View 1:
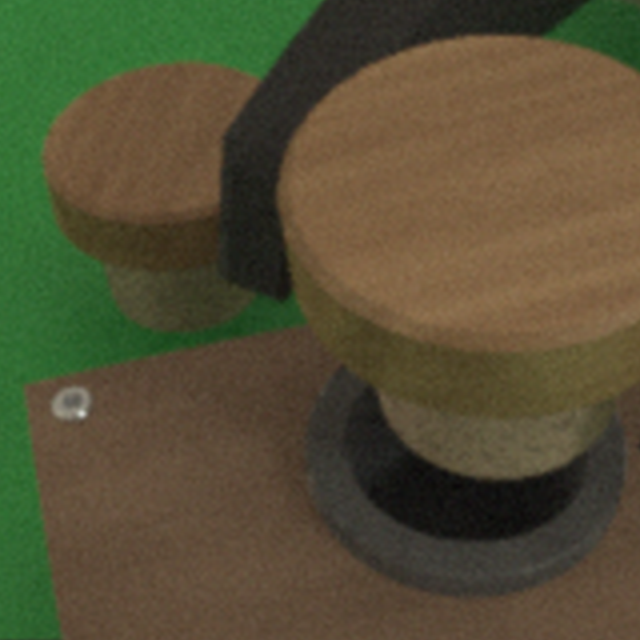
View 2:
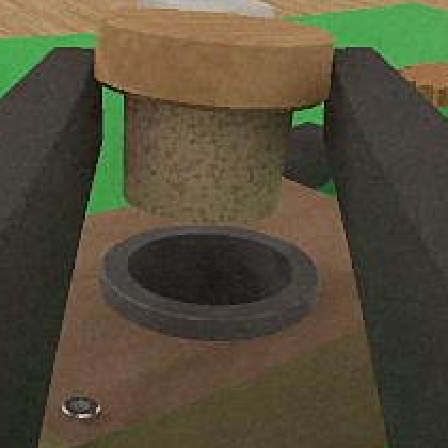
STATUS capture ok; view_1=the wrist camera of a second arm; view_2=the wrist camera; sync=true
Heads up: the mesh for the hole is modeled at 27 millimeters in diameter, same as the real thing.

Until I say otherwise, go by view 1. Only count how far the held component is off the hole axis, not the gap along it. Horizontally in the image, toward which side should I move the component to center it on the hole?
The left.

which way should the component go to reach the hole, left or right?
left

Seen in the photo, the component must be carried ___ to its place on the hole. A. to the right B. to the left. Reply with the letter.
B

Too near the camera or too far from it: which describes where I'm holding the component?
Too near the camera.

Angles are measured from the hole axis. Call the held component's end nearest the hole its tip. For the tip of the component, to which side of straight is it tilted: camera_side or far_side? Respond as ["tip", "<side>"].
["tip", "far_side"]

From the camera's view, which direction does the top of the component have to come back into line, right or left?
Right

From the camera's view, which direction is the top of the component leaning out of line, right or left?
Left

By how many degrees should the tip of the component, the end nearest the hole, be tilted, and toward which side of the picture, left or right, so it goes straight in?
4.3° to the left
